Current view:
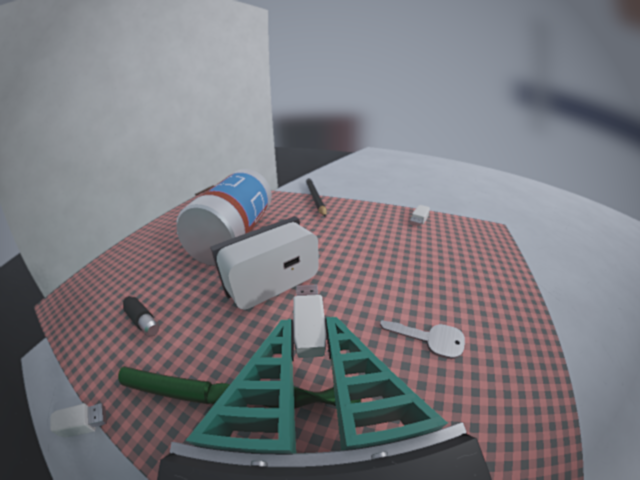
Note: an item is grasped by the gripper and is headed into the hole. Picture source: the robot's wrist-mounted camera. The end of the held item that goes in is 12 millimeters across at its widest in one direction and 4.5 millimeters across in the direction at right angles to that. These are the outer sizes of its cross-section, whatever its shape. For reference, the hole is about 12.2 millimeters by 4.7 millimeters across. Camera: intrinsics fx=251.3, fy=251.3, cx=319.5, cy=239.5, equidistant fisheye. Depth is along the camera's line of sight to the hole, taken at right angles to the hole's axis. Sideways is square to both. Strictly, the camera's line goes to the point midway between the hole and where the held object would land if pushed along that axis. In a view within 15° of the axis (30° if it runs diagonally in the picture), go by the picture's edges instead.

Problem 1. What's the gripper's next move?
Tilt the item's tail end 28° up in the image and 21° farther from the camera, pivoting on its leading end. Shift the item 6 mm up in the image and 5 mm farther from the camera. Then guide it straight in.
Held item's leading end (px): (306, 287)
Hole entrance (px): (291, 262)
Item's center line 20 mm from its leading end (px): (308, 312)
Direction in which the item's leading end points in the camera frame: [-0.08, -0.50, 0.86]
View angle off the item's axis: 41°
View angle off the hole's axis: 45°
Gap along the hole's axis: 28 mm
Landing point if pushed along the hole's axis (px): (281, 265)
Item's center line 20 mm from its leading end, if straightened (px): (329, 306)
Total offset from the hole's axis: 8 mm
